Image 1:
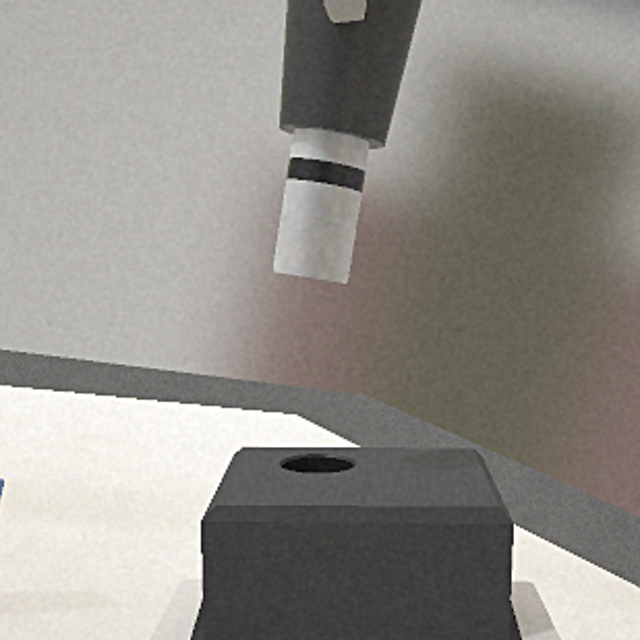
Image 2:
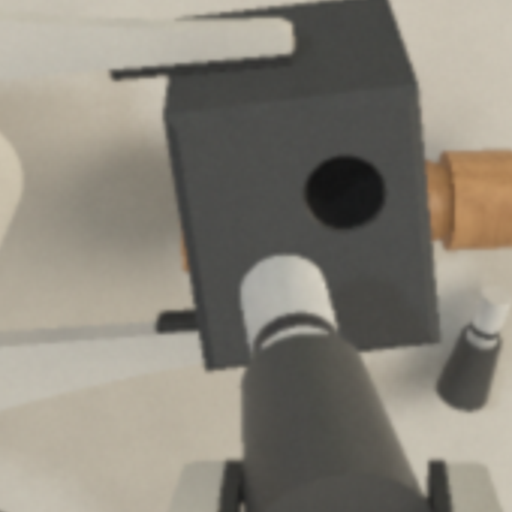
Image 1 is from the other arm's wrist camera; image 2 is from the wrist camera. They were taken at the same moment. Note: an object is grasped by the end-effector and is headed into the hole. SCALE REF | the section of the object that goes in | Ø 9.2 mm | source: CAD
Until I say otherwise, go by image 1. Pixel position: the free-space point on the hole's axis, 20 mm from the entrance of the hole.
[317, 315]

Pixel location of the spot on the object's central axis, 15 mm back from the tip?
[329, 152]

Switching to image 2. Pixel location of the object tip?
[282, 288]

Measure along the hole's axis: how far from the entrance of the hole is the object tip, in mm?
25.5 mm

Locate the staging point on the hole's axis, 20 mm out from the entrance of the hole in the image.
[356, 262]

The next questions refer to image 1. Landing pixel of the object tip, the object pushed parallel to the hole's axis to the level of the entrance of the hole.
[310, 480]

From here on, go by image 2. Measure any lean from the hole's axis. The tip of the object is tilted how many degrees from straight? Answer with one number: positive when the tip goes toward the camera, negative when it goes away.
+9°

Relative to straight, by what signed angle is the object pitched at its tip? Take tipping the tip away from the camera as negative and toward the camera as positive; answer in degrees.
+9°

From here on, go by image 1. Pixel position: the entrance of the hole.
[318, 463]

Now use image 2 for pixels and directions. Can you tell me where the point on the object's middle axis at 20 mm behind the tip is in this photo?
[308, 404]

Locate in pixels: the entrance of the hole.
[344, 194]

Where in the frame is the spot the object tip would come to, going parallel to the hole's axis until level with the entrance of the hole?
[276, 198]

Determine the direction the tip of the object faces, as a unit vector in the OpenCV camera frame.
[-0.16, -0.54, 0.83]

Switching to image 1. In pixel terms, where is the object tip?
[309, 277]

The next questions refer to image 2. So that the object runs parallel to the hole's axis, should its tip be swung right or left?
right

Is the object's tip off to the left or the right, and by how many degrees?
The left, 5°
